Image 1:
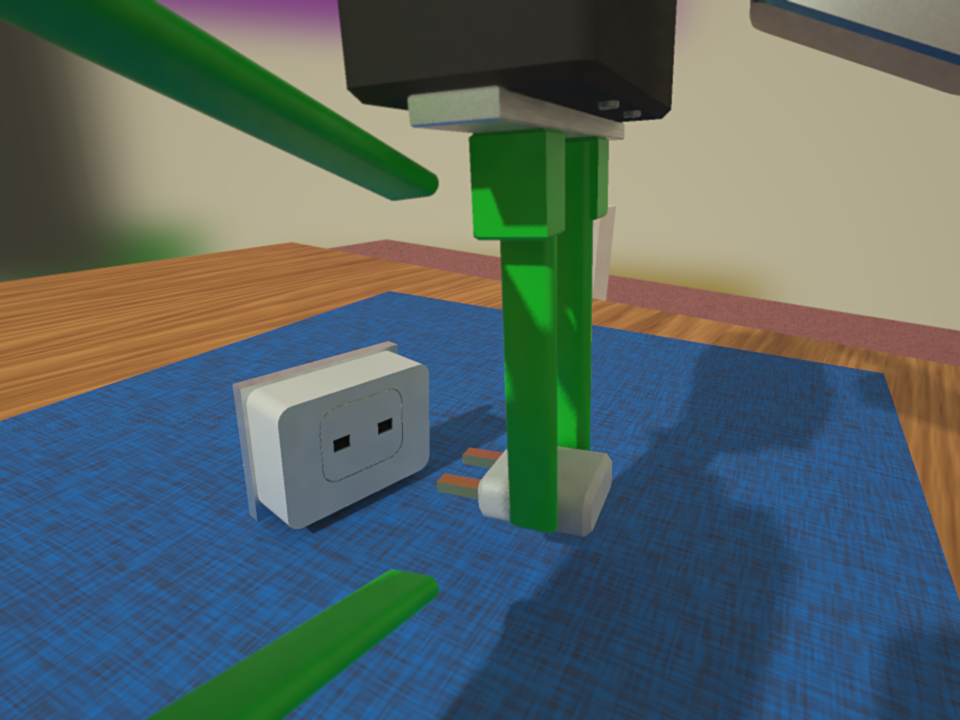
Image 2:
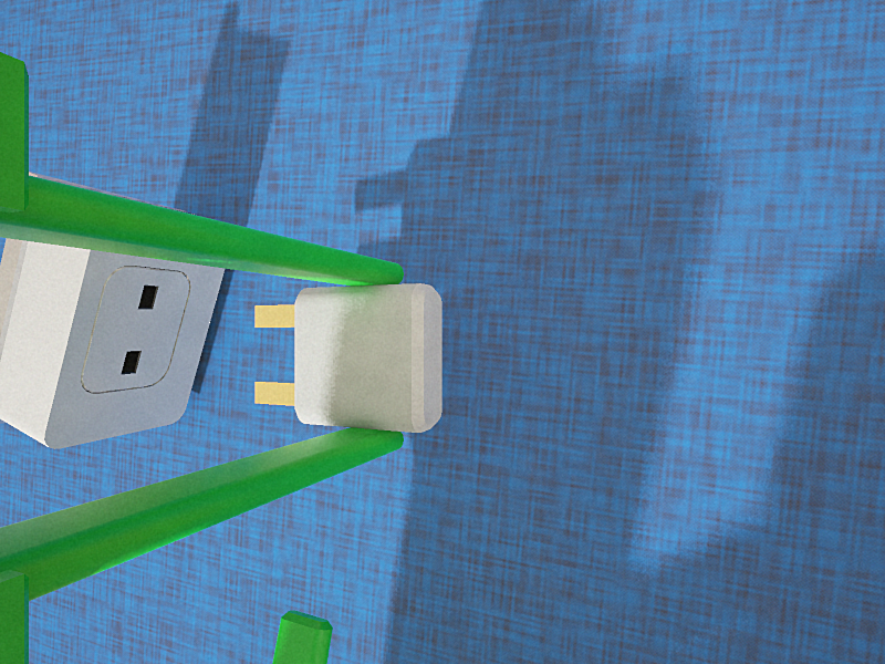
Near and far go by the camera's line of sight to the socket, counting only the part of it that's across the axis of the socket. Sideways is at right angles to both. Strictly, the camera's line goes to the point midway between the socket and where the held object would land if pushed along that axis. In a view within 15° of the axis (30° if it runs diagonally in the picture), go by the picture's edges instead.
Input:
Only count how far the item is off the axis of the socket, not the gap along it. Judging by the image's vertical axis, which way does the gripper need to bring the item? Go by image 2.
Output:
Down

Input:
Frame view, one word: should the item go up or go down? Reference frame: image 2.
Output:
down

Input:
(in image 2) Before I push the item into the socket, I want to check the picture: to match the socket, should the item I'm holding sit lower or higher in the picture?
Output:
lower

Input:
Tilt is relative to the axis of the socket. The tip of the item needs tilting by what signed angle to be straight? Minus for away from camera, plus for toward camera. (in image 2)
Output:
+11.5°

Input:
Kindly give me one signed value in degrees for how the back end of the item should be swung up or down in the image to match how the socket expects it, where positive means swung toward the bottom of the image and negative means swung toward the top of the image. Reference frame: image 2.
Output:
+16.9°
